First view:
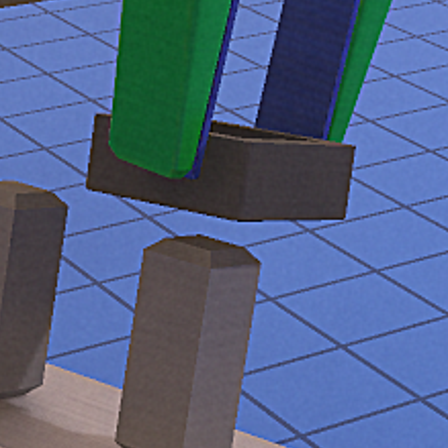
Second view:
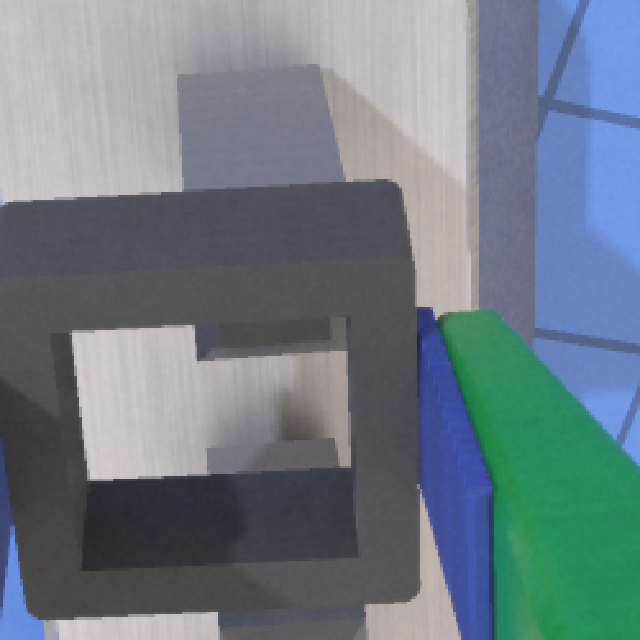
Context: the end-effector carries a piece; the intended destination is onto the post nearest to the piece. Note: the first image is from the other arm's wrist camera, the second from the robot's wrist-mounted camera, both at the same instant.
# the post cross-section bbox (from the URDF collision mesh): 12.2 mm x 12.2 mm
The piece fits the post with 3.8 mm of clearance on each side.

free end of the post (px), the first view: (205, 242)
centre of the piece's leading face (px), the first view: (216, 204)
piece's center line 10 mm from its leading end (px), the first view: (226, 137)
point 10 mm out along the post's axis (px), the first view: (215, 174)
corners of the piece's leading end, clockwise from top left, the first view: (80, 188), (198, 189), (349, 220), (237, 222)
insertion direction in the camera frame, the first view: [-0.16, 0.98, 0.14]
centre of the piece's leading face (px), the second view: (210, 362)
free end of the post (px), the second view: (273, 296)
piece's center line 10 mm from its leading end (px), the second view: (209, 439)
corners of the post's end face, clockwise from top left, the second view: (214, 250), (327, 241), (331, 340), (222, 349)
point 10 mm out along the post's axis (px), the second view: (282, 360)
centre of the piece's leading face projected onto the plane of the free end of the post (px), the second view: (208, 331)
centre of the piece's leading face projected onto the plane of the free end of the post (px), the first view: (211, 236)
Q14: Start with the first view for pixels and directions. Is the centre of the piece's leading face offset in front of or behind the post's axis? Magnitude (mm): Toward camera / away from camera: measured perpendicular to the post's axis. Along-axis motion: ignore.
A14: behind, 5.6 mm
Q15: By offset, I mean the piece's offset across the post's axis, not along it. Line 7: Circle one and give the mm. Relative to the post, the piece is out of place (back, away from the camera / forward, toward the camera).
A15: Back, away from the camera, 5.6 mm
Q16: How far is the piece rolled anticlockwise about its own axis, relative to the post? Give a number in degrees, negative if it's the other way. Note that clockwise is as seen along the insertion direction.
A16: 0
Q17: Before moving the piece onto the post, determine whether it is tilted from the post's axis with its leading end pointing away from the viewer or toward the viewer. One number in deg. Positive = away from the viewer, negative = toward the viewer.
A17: -4
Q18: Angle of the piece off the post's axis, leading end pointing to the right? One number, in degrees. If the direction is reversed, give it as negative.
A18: 1
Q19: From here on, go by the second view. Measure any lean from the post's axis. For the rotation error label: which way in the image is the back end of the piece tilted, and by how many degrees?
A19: Left, 3°
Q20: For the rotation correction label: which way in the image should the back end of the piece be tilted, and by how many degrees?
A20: Right, 3°
